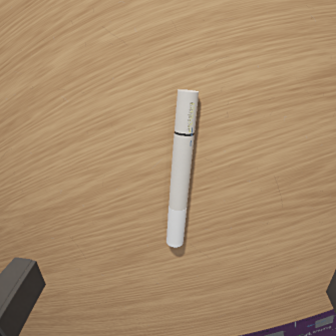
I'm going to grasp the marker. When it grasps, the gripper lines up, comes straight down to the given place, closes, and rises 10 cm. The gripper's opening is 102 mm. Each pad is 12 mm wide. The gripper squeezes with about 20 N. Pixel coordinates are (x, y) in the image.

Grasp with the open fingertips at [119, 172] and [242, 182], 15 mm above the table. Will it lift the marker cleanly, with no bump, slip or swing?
No
